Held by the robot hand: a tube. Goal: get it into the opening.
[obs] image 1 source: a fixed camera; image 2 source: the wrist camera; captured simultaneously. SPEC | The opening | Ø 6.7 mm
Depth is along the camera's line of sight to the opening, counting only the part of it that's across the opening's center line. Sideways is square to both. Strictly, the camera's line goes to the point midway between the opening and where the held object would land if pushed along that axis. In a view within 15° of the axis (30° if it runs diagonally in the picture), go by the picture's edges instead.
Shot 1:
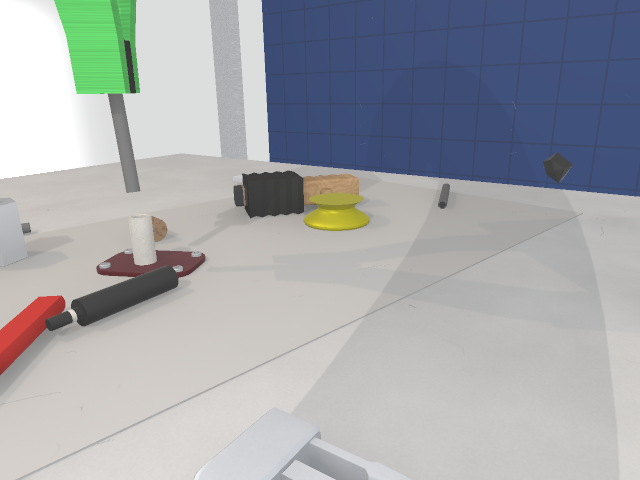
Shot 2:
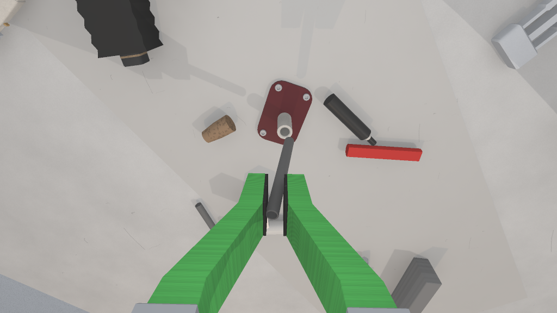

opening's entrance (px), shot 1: (139, 215)
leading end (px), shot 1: (133, 192)
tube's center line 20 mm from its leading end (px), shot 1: (125, 149)
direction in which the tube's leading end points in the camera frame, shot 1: [0.12, 0.98, 0.17]
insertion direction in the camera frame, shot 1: [0.02, 0.95, 0.30]
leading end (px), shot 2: (289, 141)
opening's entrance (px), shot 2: (284, 132)
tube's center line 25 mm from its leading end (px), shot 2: (284, 163)
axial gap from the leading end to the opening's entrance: 12 mm
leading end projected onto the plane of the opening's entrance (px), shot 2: (288, 132)
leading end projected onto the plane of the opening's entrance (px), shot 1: (137, 217)
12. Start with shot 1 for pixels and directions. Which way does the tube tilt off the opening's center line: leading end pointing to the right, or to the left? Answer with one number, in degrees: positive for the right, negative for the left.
3
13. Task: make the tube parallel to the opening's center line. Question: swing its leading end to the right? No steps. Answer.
no
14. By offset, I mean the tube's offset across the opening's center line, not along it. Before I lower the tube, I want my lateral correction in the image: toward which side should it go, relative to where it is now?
The right.
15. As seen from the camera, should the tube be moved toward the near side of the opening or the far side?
far
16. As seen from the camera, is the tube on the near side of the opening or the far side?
near
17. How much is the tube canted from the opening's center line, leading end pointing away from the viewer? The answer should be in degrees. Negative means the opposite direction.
-9
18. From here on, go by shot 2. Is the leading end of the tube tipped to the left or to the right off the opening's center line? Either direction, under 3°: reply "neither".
right
